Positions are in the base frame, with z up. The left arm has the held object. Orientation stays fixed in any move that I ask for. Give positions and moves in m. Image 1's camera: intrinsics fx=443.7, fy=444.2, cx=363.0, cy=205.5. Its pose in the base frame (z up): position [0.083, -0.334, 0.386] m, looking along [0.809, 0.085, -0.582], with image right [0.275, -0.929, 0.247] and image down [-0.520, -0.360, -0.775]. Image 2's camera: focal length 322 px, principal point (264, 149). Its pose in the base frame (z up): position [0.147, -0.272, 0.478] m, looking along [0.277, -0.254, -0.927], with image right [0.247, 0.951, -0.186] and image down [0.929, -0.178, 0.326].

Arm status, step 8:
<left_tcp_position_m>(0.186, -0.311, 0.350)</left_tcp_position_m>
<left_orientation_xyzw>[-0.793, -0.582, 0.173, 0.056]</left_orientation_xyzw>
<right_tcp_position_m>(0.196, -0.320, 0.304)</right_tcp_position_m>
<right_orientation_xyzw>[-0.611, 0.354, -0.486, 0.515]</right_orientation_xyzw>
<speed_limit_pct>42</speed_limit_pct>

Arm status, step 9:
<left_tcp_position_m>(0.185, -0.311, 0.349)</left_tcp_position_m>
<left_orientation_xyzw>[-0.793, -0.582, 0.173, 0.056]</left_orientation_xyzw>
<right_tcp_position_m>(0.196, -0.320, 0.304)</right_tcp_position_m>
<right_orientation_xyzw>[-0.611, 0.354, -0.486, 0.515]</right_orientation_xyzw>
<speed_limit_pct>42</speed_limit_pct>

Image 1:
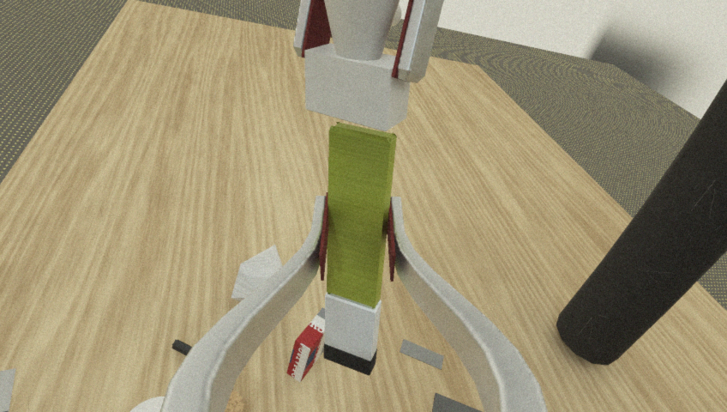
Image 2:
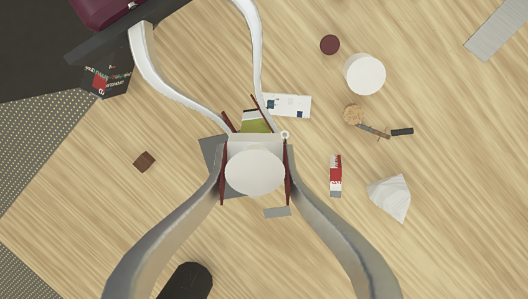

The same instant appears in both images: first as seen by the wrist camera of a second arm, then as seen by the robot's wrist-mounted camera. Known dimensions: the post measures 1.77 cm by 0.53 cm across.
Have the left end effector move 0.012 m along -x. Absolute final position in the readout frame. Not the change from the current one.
(0.173, -0.311, 0.349)
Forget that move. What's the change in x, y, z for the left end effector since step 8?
(-0.001, 0.000, -0.001)
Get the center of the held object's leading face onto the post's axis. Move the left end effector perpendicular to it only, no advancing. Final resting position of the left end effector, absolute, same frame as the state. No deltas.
(0.190, -0.312, 0.349)
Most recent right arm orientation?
[-0.611, 0.354, -0.486, 0.515]
